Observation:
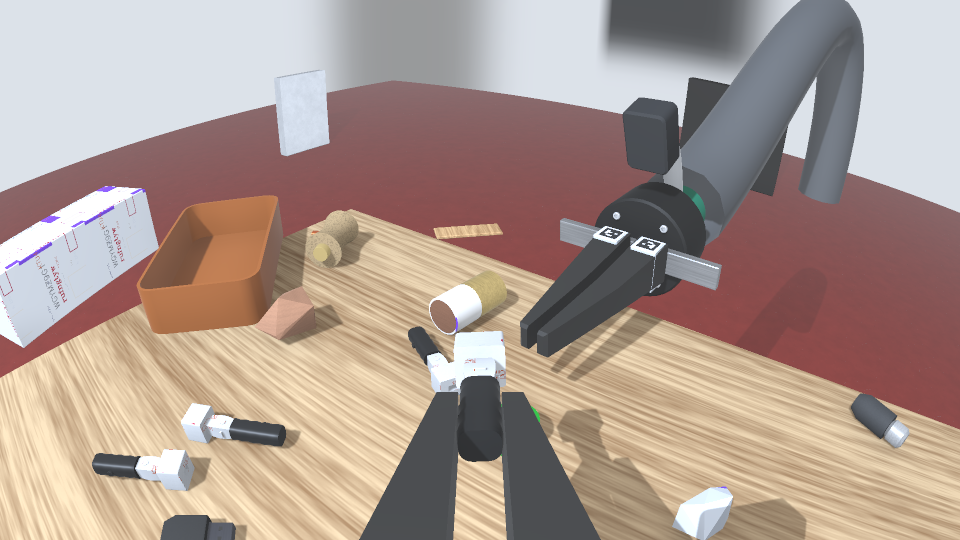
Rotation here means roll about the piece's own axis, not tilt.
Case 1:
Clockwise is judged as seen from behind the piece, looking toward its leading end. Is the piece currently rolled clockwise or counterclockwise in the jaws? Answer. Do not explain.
counterclockwise
